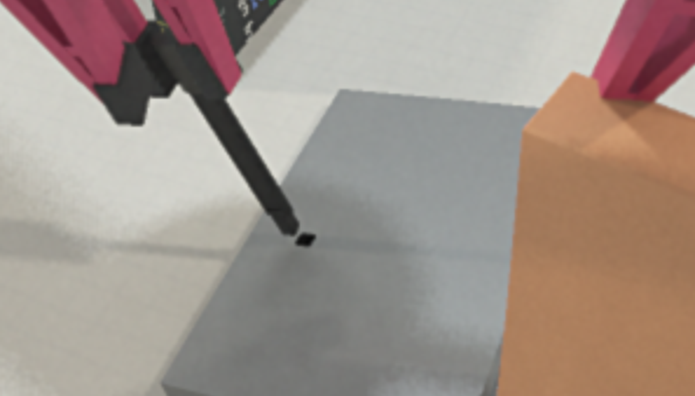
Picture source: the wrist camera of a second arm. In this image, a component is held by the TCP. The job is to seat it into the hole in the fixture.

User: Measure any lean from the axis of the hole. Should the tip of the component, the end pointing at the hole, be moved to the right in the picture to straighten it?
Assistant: No
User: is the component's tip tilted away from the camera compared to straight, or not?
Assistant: yes
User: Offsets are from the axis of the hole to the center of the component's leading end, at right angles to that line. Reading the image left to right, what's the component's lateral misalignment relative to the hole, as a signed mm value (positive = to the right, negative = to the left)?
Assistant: -2.5 mm
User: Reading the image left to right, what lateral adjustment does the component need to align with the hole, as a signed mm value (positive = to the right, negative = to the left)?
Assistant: +2.5 mm
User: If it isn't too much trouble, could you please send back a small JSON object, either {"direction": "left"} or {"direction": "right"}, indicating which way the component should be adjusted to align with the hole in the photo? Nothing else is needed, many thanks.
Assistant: {"direction": "right"}
